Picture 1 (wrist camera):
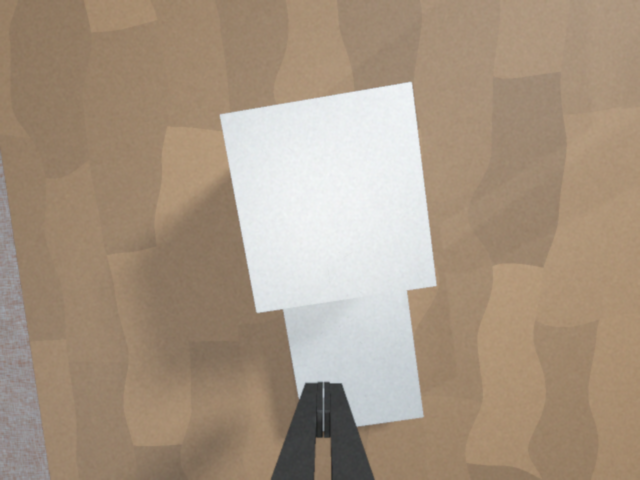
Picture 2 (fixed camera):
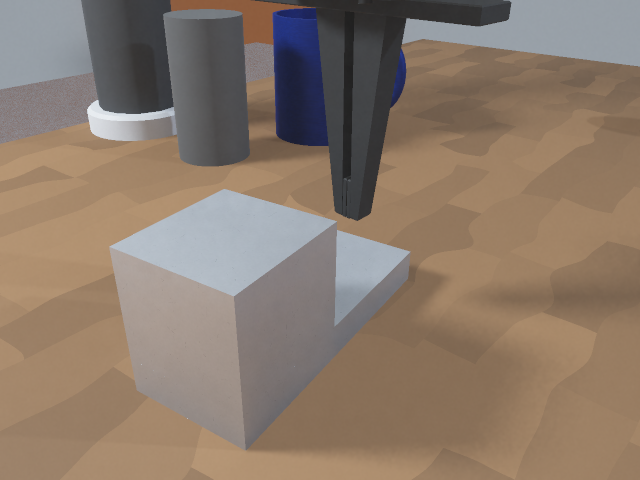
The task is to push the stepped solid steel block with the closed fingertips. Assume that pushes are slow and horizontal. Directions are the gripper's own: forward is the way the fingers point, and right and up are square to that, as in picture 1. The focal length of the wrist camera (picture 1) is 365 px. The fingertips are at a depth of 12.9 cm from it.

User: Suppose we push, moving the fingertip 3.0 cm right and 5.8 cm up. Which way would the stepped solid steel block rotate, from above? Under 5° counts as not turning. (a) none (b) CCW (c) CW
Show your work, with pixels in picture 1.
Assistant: The push goes from (323, 393) to (414, 229).
In picture 1, it goes mostly up.
The center of mass is at (335, 239). Projected to the push's height, it's at (337, 247).
The push's line passes right of the center of mass.
Pushing up, right of the center of mass, turns it counterclockwise.
Answer: b
